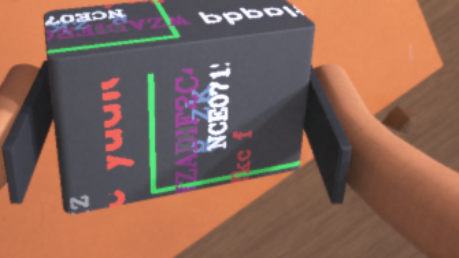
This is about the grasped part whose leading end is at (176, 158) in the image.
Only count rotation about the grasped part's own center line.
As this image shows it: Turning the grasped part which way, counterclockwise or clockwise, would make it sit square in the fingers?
clockwise
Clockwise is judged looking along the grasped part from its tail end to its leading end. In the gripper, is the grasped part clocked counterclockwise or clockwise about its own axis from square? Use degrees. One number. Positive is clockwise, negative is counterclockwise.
-15.2
